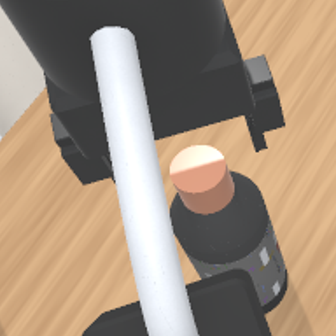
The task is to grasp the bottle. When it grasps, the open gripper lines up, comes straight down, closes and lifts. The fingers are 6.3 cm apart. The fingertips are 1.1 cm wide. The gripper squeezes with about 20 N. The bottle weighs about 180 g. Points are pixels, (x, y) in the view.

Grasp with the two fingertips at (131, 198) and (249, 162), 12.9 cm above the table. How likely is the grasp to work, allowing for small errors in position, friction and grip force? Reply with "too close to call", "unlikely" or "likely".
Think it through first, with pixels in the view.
Way in: clear.
The fingers overlap it by 1.7 cm from their tips.
Width at the pads: 2.7 cm
Once gripped, the pads press on it about 5° from head-on.
Weight: about 180 g
Center of mass: (231, 242), 0.6 cm horizontally from the middle of where it's gripped
The pads can hold that.
Answer: likely
